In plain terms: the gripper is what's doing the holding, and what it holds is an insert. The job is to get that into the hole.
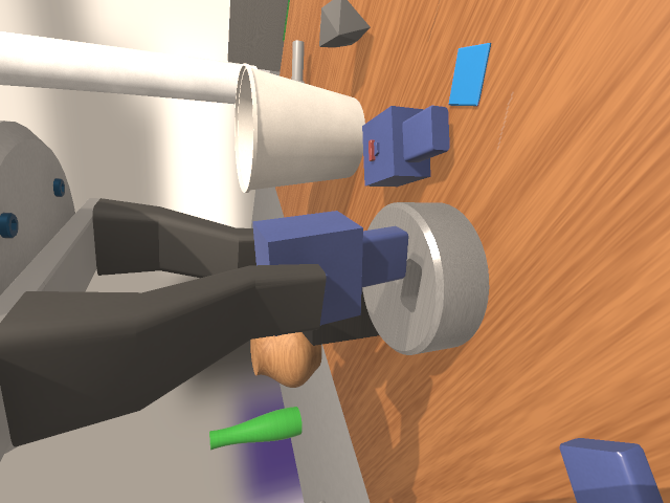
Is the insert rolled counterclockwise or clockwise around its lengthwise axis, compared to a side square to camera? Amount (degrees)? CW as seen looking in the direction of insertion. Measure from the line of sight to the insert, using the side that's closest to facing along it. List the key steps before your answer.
Across its tip, its midline runs from (399, 273) to (402, 229)
Square to the camera, that would run from (405, 275) to (396, 228)
So it's rolled about 27° clockwise
Answer: 27° clockwise
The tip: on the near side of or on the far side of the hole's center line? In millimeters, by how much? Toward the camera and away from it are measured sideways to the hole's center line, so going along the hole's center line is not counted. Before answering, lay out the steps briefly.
Tip at (400, 252), hole at (410, 285)
Gap along the axis ≈ 11.4 mm
Pushed straight in, it lands at (427, 250)
Its miss has a component of 19.6 px to the near side
Scale that way ≈ 1.49 px/mm
Offset = 19.6 / 1.49 = 13.2 mm
Answer: 13.2 mm to the near side
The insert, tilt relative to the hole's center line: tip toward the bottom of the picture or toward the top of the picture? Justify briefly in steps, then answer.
Tip at (400, 252)
20 mm back along its center line: (350, 261)
If it were straight, that would be at (349, 255)
The difference has a component of 6.6 px toward the bottom of the picture
At about 2.96 px/mm, that's 6.6 / 2.96 = 2.2 mm
Its back end leans asin(2.2 / 20) = 6° that way, so its tip points toward the top of the picture
Answer: up
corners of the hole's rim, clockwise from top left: (407, 256), (423, 267), (414, 315), (399, 301)
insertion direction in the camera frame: [0.92, -0.04, 0.38]
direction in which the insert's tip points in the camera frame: [0.91, -0.16, 0.38]
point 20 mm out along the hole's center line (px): (365, 290)
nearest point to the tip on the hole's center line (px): (385, 288)
